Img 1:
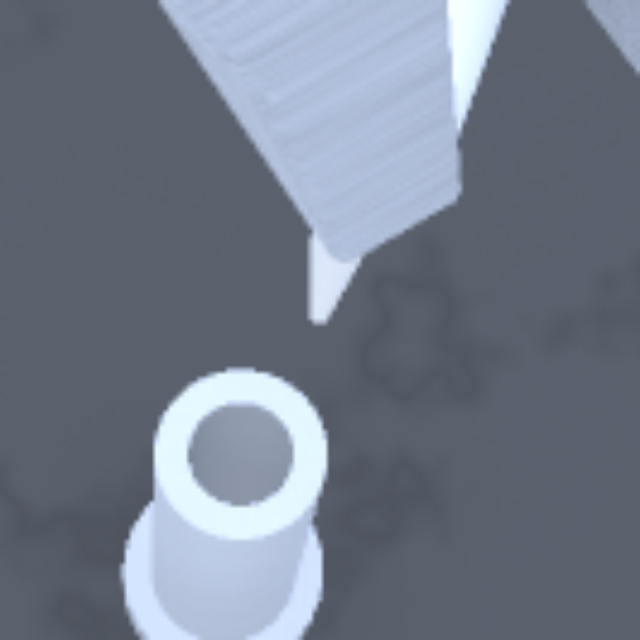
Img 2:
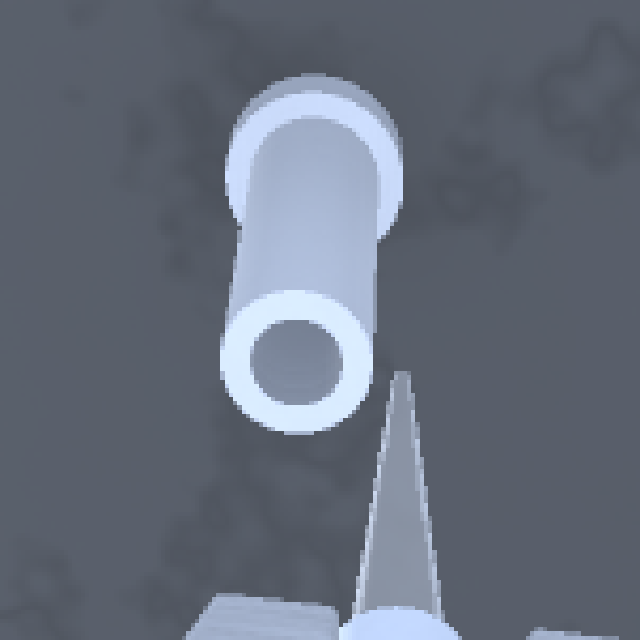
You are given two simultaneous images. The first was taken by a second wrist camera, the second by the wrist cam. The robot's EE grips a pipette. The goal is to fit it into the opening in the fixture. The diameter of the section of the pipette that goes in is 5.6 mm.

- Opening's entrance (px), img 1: (241, 453)
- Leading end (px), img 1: (319, 314)
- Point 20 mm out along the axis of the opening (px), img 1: (253, 373)
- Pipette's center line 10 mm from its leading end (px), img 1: (331, 270)
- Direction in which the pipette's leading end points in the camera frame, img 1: [-0.09, 0.33, 0.94]
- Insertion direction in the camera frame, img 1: [-0.08, 0.35, 0.93]
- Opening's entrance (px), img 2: (296, 362)
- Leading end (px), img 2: (401, 378)
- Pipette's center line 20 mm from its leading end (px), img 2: (399, 515)
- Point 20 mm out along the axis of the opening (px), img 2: (284, 485)
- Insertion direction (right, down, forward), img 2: [-0.05, -0.51, 0.86]
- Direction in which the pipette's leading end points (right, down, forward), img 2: [-0.05, -0.53, 0.85]
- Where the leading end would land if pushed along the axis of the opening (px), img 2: (402, 328)
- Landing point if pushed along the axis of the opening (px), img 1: (311, 351)
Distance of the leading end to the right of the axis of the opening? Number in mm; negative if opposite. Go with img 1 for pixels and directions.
+4.2
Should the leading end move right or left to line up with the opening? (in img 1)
Left
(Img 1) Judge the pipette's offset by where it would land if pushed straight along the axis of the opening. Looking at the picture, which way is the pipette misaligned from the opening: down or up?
Up
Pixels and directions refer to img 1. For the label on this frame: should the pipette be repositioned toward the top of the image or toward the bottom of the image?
Bottom
